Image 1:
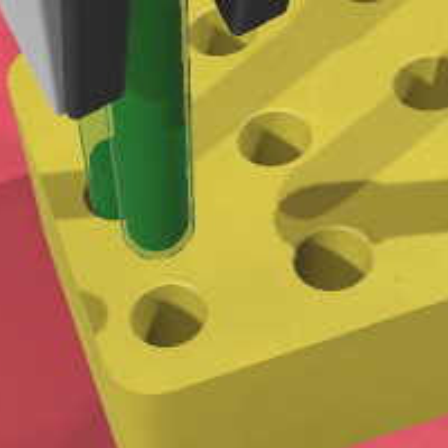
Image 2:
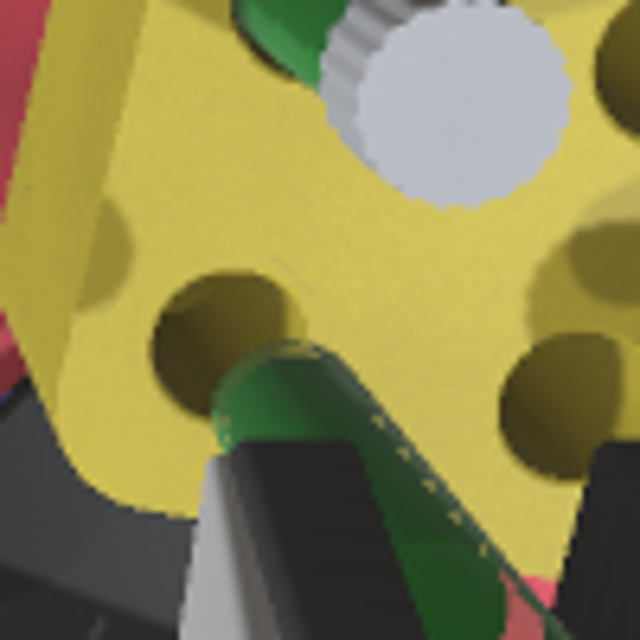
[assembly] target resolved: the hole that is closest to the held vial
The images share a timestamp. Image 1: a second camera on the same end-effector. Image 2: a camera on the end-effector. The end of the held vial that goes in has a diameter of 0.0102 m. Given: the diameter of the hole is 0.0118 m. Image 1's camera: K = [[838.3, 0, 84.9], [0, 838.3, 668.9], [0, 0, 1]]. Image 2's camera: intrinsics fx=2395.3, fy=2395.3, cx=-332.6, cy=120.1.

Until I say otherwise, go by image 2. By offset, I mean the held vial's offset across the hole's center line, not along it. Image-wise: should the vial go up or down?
Down
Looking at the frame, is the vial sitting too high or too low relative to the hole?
Too high
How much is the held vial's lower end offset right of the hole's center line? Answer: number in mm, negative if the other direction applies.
0.1
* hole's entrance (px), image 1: (168, 313)
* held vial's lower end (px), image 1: (158, 233)
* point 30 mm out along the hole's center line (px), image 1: (154, 146)
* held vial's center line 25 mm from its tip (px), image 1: (144, 59)
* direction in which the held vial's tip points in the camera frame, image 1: [0.15, 0.29, 0.95]
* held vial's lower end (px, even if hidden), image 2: (284, 406)
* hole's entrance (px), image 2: (231, 347)
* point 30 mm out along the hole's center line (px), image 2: (340, 506)
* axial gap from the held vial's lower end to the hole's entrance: 15.3 mm
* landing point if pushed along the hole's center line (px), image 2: (232, 333)
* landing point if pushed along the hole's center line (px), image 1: (165, 308)
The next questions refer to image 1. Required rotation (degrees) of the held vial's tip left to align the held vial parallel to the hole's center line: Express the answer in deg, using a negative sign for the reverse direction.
0
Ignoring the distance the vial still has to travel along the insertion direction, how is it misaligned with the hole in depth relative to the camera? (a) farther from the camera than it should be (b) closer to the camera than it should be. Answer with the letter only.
a
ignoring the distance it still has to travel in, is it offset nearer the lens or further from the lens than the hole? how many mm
further from the lens, 1.0 mm
